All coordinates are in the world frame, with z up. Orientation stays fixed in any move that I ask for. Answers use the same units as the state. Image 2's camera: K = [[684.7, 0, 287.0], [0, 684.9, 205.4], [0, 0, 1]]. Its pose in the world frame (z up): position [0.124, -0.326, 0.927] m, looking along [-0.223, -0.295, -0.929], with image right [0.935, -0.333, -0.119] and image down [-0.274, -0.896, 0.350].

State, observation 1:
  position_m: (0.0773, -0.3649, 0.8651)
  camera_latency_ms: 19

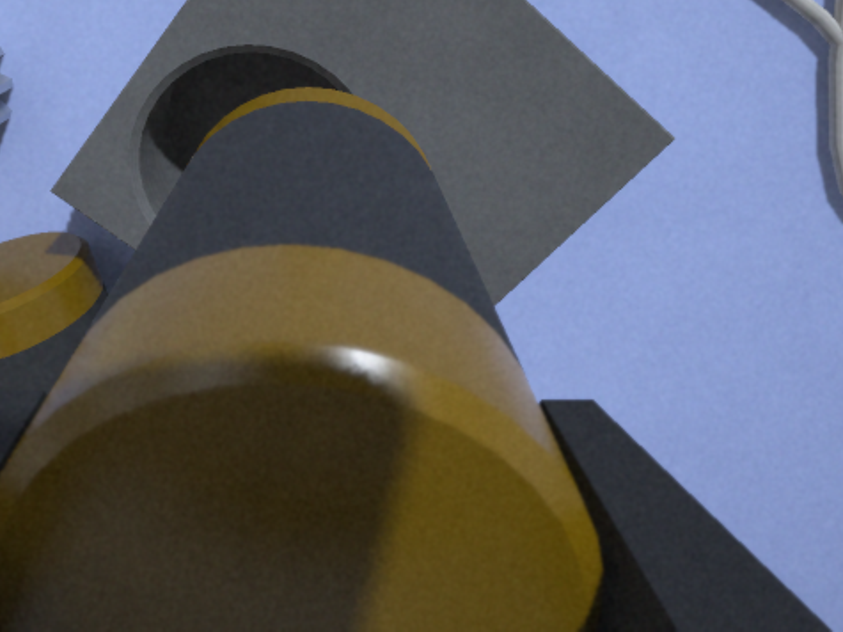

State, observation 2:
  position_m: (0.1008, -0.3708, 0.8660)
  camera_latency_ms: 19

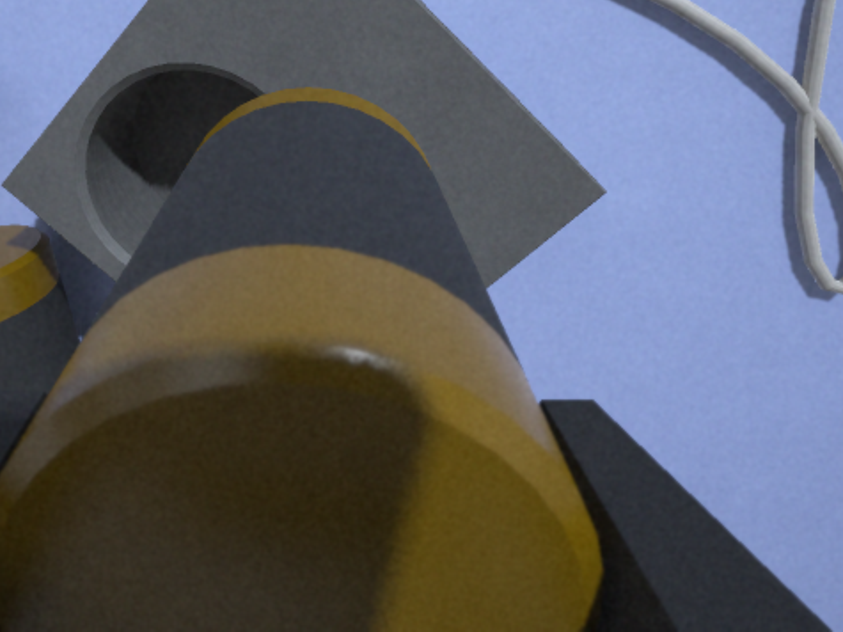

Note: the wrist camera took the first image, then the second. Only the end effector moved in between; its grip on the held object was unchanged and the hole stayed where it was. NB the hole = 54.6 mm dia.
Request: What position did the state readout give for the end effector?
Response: (0.1008, -0.3708, 0.8660)
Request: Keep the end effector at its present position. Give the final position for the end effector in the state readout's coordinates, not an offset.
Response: (0.1008, -0.3708, 0.8660)
